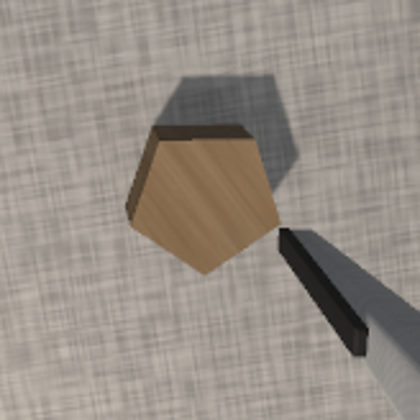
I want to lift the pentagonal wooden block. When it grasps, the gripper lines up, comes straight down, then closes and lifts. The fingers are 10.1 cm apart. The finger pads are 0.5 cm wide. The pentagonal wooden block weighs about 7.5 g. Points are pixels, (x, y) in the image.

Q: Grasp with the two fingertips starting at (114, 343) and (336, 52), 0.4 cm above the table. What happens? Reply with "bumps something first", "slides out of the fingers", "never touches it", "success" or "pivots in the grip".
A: success
